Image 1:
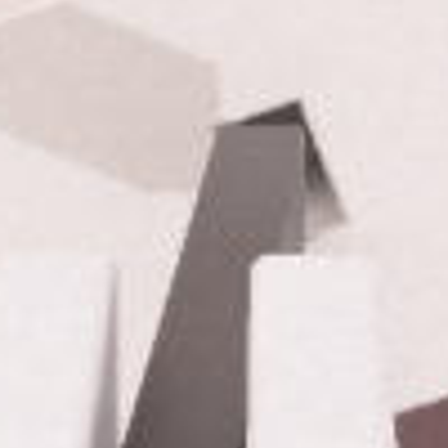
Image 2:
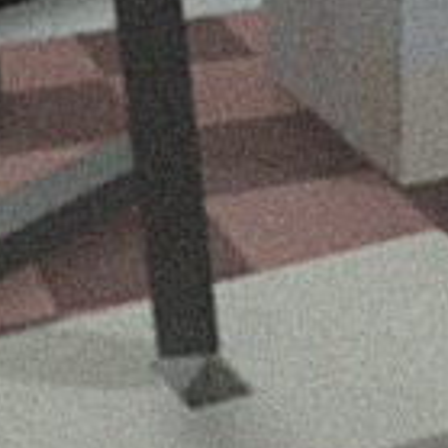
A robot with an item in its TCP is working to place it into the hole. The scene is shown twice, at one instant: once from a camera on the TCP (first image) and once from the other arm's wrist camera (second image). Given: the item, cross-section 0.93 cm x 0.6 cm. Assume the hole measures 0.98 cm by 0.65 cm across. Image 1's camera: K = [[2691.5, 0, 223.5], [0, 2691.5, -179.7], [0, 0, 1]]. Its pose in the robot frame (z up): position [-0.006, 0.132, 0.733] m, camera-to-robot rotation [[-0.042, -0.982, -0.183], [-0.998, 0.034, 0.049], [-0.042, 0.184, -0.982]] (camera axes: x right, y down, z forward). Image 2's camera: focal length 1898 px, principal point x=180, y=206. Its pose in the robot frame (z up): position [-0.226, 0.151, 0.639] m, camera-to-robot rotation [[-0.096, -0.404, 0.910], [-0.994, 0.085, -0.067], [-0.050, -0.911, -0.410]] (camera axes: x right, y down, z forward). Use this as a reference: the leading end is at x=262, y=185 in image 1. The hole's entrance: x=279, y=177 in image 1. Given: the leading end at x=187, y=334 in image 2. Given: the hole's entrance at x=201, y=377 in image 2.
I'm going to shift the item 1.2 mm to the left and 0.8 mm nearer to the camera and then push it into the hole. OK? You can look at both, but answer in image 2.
Not yet. That move goes the wrong way. Swing the item's back end 3.1 deg to the right and 2.0 deg further from the camera, pivoting on its leading end. Roll it 21.3 deg anticlockwise, as seen from its back end. Shift the item 1.2 mm to the right and 0.8 mm nearer to the camera. Then slide it straight in.
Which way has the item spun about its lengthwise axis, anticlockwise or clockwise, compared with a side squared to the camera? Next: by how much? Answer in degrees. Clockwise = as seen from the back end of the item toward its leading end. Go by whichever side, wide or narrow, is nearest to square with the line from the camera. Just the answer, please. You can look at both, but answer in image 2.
Clockwise, 0.3 deg
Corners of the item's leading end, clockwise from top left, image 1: x=226, y=128, x=298, y=130, x=297, y=243, x=225, y=240
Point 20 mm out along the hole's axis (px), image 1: x=273, y=275
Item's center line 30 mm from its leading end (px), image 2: x=153, y=43
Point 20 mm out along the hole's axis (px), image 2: x=192, y=188
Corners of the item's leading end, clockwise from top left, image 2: x=159, y=316, x=210, y=310, x=216, y=353, x=162, y=360
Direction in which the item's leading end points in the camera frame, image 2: [0.10, 0.89, 0.44]
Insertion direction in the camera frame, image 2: [0.05, 0.91, 0.41]
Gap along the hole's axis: 4.4 mm
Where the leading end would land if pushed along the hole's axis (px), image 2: x=189, y=374
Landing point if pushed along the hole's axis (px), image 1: x=263, y=166
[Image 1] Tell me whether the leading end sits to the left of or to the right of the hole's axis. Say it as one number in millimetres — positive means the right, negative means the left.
-1.2
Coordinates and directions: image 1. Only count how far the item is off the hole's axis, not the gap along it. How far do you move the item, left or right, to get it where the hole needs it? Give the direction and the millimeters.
1.2 mm right
